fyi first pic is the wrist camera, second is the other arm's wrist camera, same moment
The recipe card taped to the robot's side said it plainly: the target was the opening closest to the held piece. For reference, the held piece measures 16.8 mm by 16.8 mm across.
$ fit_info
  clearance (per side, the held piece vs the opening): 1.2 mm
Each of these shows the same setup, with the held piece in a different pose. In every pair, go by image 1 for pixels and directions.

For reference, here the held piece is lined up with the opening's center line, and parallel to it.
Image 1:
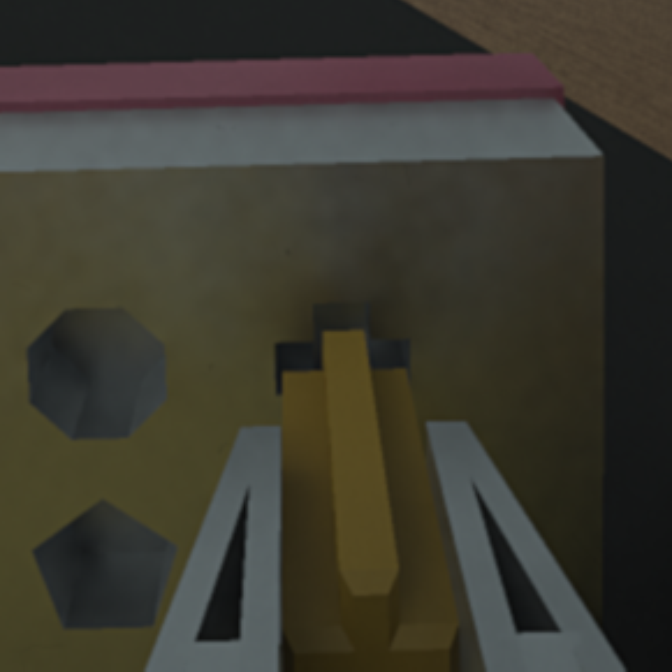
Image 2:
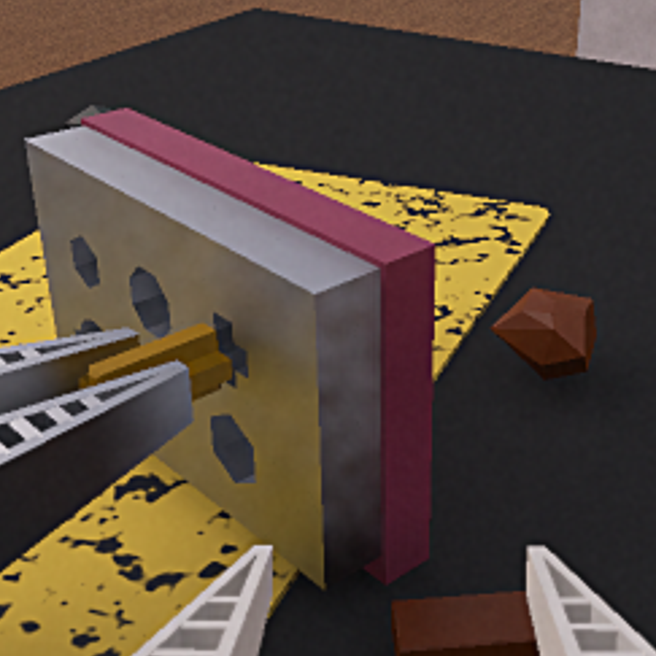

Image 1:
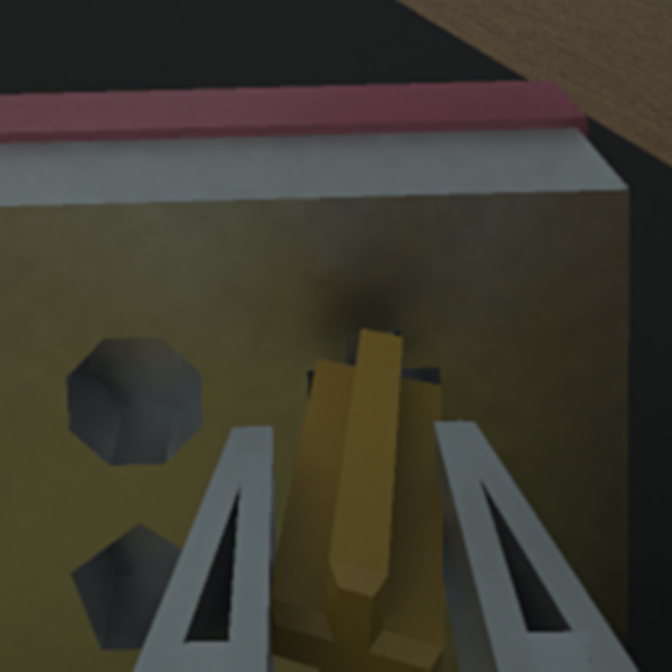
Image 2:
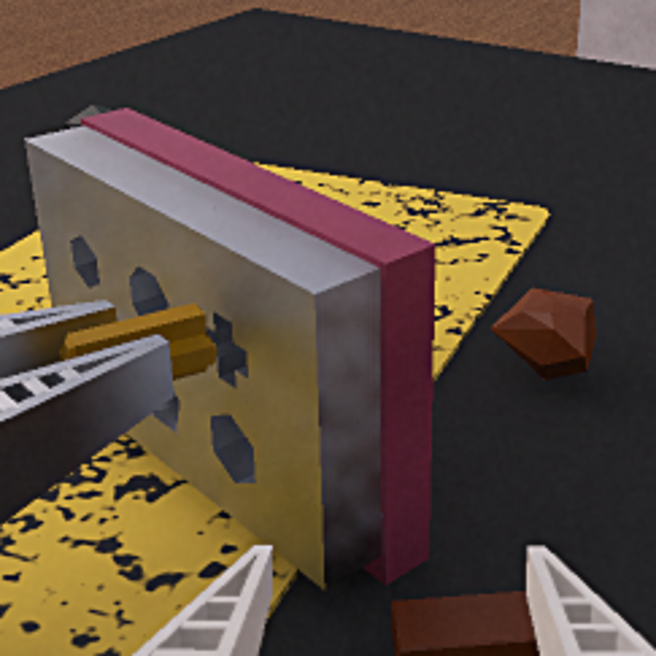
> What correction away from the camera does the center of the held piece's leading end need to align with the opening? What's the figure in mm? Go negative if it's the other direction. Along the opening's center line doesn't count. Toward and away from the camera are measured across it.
6
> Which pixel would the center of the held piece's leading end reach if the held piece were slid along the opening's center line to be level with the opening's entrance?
[373, 354]
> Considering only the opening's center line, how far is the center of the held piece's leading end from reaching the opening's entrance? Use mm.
5 mm

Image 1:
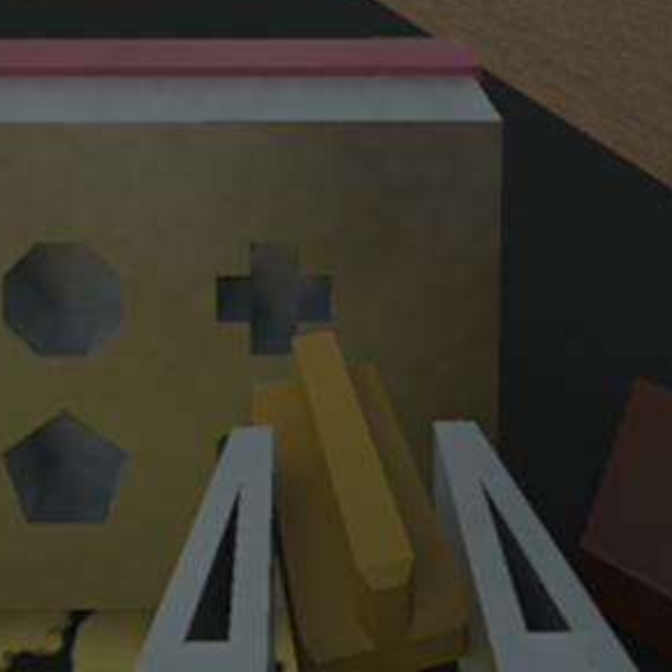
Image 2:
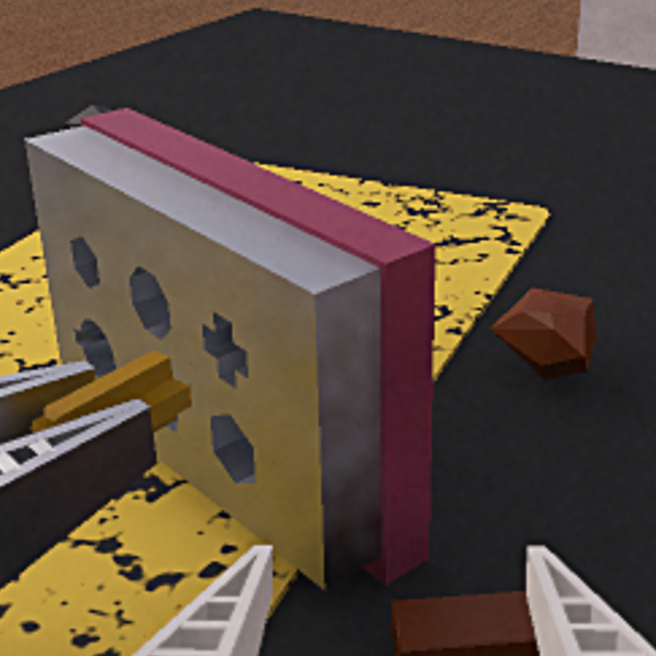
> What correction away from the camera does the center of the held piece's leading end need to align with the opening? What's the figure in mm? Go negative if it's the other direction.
1
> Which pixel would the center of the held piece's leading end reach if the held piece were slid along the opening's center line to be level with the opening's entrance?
[307, 291]
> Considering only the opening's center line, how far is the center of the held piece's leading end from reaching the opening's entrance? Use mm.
20 mm

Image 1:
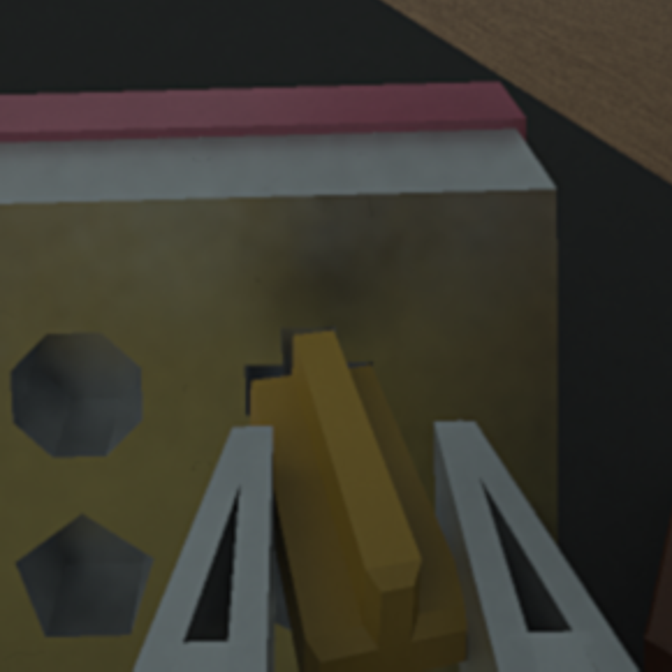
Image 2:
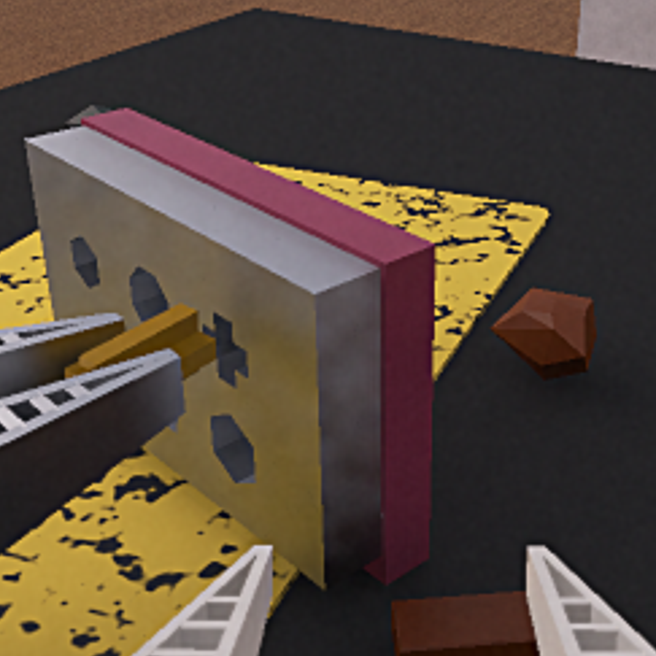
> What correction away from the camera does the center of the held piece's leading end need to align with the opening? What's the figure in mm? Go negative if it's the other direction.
8
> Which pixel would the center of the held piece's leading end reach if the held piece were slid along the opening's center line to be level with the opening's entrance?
[307, 340]
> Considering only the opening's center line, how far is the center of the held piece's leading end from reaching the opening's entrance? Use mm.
8 mm
